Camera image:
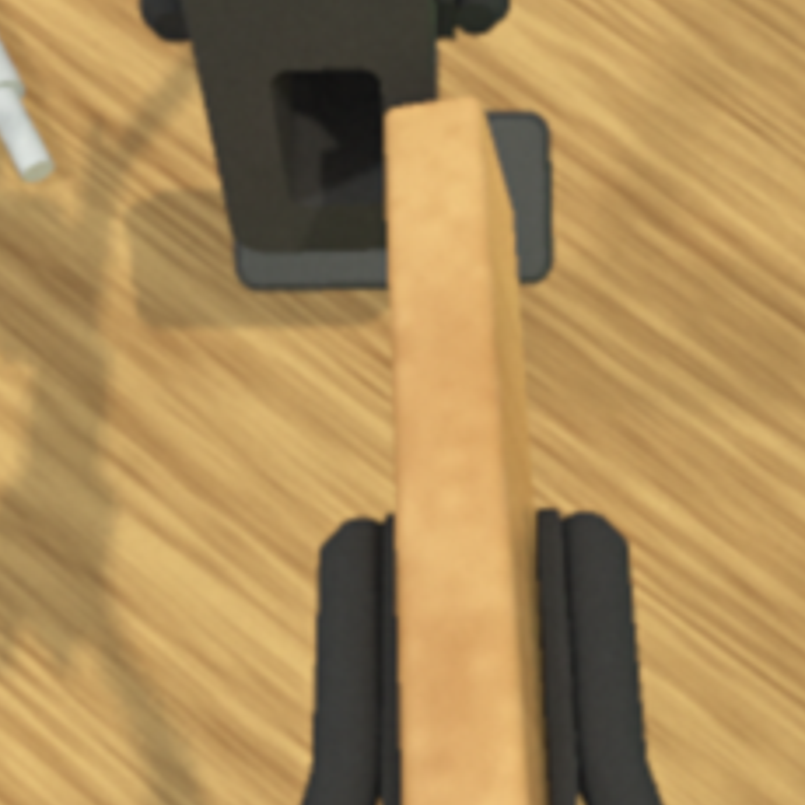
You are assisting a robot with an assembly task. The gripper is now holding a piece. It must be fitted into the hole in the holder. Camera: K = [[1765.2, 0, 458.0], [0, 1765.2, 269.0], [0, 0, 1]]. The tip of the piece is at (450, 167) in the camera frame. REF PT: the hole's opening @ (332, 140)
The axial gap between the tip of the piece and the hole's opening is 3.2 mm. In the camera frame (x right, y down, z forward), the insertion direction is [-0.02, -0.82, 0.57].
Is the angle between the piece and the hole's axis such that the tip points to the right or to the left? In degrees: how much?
left, 1°

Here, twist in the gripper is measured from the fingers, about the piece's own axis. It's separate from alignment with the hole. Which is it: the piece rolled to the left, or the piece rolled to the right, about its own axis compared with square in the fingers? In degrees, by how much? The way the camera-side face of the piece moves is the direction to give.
left, 10°

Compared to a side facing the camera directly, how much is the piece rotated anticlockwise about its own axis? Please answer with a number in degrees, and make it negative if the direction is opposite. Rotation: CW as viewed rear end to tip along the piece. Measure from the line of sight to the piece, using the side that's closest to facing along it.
9

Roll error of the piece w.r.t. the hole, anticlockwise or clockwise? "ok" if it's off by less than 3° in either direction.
anticlockwise
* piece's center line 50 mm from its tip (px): (482, 766)
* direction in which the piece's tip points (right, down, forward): [-0.04, -0.82, 0.57]
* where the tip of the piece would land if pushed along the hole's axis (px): (450, 137)
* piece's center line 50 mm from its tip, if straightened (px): (463, 767)
